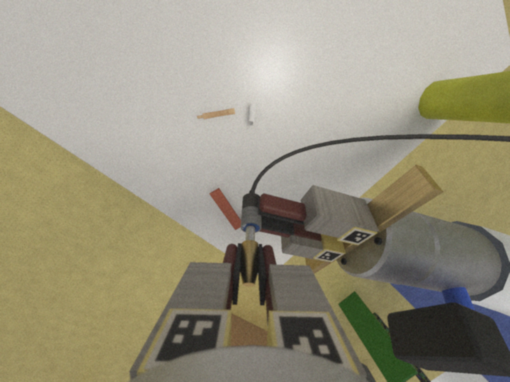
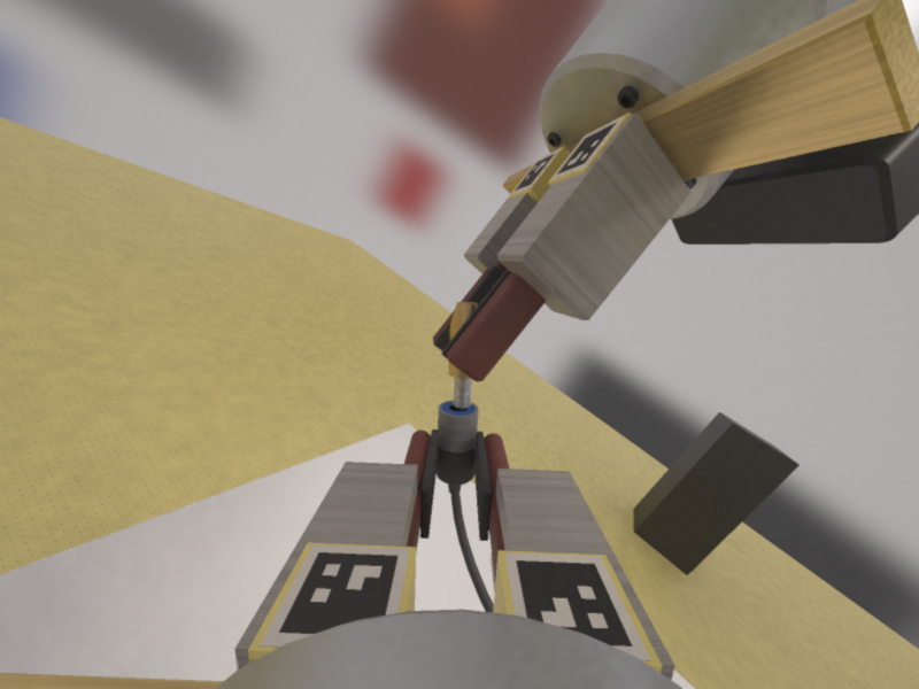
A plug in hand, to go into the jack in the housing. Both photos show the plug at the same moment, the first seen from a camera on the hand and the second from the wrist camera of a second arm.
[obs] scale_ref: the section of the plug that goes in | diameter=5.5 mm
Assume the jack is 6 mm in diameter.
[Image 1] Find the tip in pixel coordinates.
(250, 227)
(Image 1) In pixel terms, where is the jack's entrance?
(250, 228)
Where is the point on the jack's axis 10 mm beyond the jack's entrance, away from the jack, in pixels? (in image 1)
(250, 243)
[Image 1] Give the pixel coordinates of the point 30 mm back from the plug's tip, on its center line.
(248, 278)
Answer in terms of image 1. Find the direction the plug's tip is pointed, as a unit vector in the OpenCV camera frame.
[0.01, -0.74, 0.67]
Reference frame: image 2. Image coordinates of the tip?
(461, 406)
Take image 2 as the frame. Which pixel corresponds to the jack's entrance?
(458, 407)
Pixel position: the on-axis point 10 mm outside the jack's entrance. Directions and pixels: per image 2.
(459, 377)
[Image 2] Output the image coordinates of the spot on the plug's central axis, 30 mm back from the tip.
(466, 312)
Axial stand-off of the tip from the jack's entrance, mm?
0 mm
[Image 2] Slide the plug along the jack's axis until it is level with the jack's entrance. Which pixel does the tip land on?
(461, 407)
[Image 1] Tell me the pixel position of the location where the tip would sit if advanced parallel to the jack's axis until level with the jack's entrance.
(250, 227)
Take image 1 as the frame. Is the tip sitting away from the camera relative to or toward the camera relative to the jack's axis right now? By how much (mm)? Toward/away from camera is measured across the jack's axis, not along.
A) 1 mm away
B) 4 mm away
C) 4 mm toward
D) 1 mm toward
D
